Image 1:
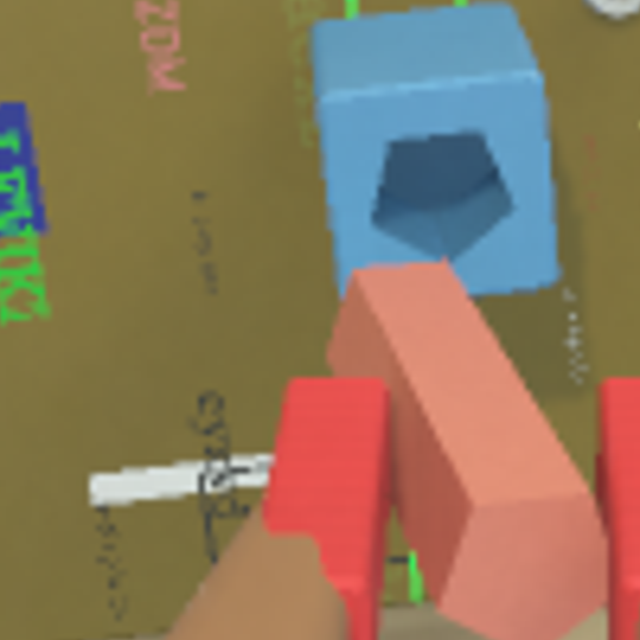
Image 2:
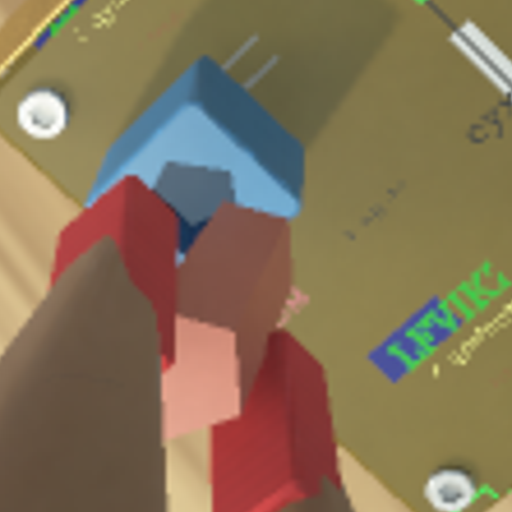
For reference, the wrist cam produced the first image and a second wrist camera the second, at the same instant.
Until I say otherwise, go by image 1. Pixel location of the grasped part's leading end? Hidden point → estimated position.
(400, 325)

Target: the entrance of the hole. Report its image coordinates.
(440, 194)

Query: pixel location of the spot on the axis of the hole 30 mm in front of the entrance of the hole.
(486, 383)

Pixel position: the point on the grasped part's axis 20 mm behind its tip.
(474, 464)

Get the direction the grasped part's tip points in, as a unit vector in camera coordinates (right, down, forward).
[-0.23, -0.38, 0.89]

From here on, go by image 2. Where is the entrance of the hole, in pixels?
(192, 207)

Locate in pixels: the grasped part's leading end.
(244, 253)

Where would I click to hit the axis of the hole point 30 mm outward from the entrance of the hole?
(163, 334)

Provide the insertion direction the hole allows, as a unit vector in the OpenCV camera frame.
[0.07, -0.34, 0.94]

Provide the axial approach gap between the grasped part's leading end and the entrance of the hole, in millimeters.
12.0 mm

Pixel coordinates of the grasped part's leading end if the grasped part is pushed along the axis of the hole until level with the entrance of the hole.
(250, 208)

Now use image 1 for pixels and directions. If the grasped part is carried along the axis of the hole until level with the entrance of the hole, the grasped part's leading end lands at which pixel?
(388, 254)

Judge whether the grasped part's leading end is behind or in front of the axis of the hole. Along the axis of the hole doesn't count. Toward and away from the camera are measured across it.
Behind

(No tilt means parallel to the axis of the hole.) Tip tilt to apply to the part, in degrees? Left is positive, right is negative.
-8°

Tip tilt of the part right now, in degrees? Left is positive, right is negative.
+8°

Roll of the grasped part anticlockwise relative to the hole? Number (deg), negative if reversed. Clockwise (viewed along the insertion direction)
-5
